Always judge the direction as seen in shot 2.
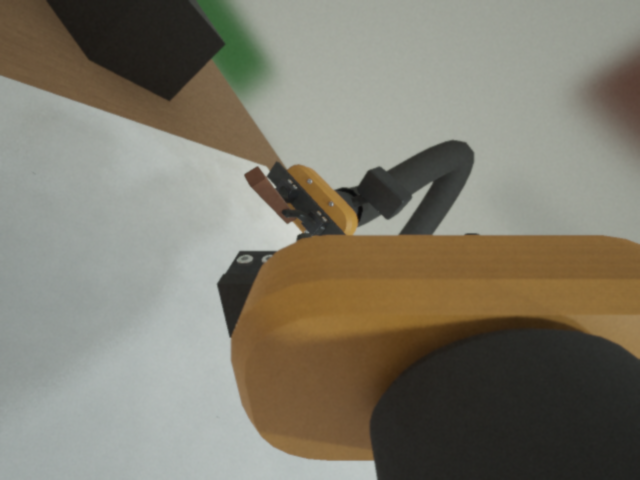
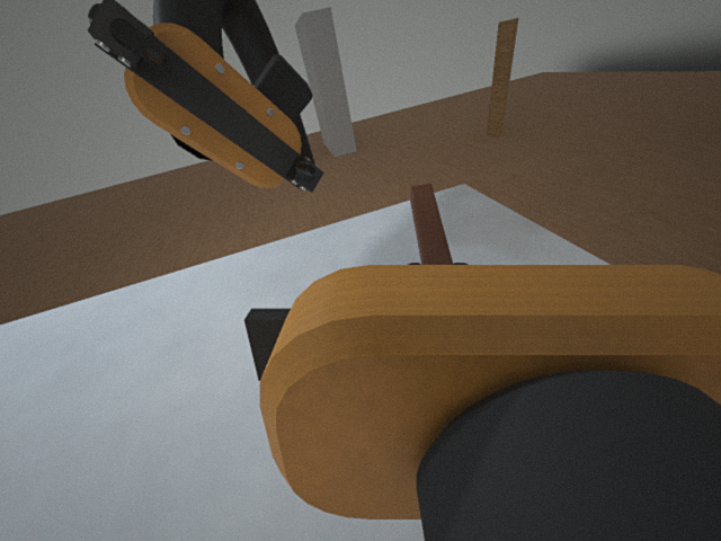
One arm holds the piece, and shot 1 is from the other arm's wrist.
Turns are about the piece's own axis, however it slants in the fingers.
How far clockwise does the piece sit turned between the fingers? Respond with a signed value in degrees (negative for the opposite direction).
-9
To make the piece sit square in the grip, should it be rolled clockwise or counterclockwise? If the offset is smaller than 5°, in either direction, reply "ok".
Clockwise
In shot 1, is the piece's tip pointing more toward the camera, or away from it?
Toward
